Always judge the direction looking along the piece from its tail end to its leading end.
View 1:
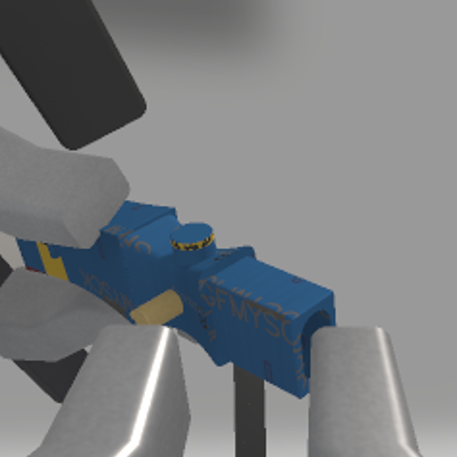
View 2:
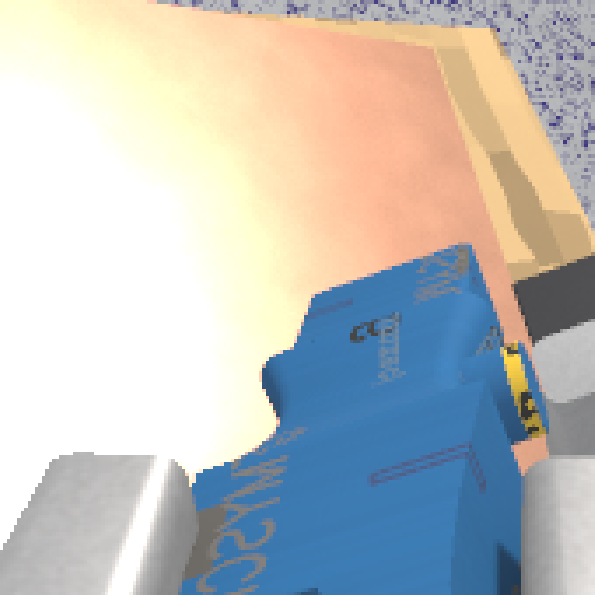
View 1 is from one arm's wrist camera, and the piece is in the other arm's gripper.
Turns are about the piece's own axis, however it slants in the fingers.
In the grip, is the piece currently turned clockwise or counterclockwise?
counterclockwise

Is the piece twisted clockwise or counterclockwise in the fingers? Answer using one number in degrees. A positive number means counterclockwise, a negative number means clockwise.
+20

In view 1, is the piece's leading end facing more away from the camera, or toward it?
toward
